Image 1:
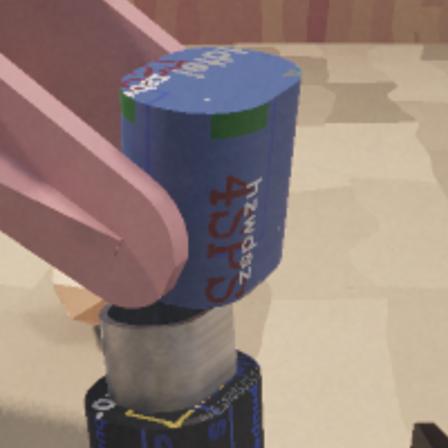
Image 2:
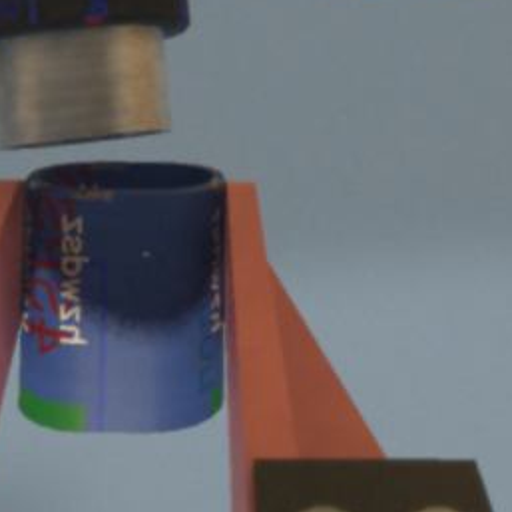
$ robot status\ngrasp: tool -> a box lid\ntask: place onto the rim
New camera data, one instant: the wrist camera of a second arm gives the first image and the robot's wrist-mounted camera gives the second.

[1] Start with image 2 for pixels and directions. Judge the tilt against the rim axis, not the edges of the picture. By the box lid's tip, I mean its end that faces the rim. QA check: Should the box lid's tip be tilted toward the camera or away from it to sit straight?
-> The tip should be tilted 11.9° away from the camera.

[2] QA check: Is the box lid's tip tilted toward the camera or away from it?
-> The tip is tilted 11.9° toward the camera.

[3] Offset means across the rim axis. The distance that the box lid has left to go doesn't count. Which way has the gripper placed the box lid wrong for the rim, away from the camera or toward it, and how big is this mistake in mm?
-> Away from the camera, 3.6 mm.

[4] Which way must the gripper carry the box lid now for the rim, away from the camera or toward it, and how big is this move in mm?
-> Toward the camera, 3.6 mm.

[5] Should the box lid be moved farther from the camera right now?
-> No

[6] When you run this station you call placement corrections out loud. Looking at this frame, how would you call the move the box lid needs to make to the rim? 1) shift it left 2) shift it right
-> 1

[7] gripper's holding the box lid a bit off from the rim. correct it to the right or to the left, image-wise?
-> to the left

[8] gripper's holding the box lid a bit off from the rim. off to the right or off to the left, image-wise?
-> to the right

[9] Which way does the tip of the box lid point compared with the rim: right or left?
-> Right

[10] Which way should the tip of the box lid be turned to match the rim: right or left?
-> Left
